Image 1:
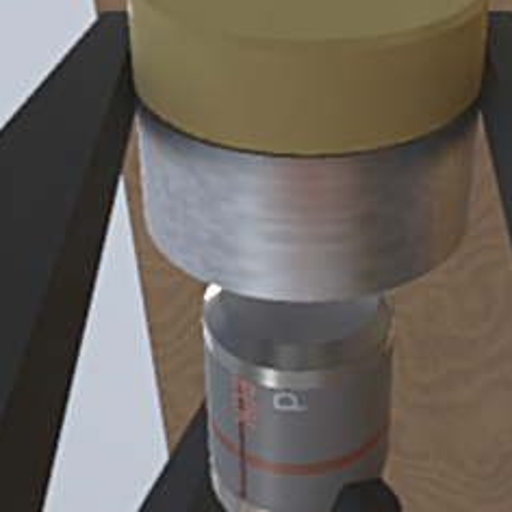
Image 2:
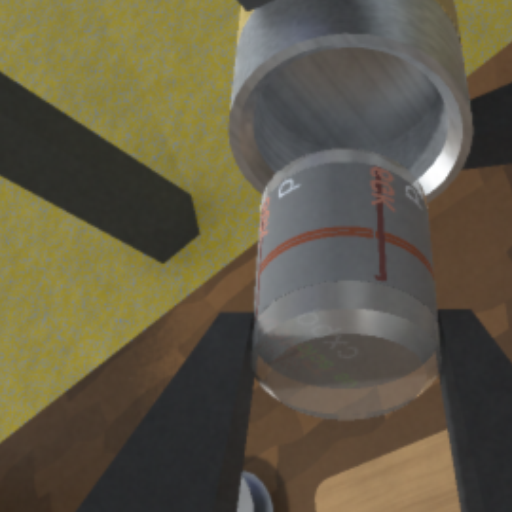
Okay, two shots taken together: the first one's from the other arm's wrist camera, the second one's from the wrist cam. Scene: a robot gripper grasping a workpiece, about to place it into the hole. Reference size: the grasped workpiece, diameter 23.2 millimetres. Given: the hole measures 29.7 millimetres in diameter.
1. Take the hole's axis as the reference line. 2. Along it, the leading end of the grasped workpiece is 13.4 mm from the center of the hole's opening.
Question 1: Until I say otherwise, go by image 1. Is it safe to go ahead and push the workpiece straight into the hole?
Yes. It's lined up and straight, so push it straight in.

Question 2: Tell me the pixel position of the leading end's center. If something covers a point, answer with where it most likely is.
x=298, y=291

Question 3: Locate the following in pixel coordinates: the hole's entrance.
x=308, y=199

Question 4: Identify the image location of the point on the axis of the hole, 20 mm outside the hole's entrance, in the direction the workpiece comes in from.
x=308, y=339

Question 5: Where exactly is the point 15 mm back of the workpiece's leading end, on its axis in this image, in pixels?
x=299, y=388

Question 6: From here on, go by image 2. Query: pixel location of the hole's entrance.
x=351, y=140

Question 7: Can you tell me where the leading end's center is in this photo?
x=344, y=201

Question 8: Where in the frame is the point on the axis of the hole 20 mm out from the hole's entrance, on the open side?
x=353, y=239

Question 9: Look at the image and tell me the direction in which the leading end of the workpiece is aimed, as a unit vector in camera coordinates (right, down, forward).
[-0.03, -0.82, 0.57]

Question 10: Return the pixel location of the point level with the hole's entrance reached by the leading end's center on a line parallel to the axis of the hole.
x=343, y=137

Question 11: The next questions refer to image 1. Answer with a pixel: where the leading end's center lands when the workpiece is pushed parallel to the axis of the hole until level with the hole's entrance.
x=298, y=196
